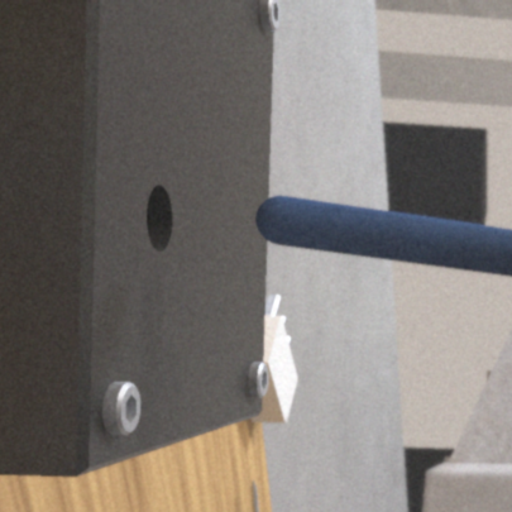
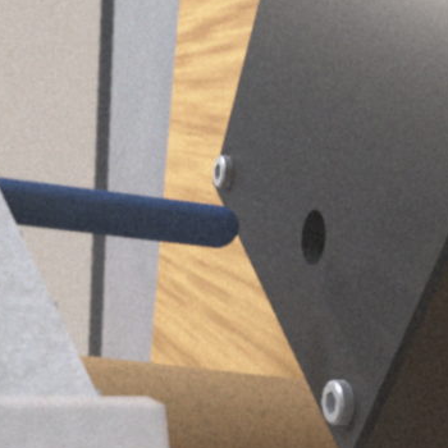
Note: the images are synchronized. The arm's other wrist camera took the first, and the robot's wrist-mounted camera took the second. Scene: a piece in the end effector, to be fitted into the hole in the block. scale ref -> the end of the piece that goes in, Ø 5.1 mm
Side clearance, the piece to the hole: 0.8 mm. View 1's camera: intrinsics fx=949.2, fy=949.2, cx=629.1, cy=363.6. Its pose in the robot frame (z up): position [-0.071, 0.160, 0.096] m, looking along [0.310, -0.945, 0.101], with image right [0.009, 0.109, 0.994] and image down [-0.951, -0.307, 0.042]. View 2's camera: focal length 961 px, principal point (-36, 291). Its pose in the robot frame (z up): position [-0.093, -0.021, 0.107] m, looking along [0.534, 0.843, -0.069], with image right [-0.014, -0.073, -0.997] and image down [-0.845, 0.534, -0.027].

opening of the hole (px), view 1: (160, 218)
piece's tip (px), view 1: (256, 216)
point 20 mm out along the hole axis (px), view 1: (362, 229)
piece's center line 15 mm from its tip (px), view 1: (406, 238)
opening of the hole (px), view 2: (313, 237)
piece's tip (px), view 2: (236, 229)
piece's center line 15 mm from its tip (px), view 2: (117, 214)
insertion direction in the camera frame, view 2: [1.00, 0.03, 0.07]
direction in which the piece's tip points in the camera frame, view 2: [0.97, 0.10, 0.22]
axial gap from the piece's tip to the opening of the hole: 9.3 mm
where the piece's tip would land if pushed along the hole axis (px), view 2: (312, 231)
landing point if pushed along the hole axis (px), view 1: (161, 211)
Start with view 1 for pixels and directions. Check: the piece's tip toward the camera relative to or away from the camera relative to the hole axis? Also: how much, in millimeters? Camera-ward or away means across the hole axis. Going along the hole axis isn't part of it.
0.4 mm away
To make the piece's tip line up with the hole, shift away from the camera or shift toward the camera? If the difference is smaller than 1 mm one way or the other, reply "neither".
neither
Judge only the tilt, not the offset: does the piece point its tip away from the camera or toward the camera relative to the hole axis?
toward
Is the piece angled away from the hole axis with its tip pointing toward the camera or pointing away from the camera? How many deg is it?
8° toward
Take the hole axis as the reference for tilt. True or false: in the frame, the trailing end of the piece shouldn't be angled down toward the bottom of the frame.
True
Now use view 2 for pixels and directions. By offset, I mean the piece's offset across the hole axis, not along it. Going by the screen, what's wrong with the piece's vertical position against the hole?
It's high
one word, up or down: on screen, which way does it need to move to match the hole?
down
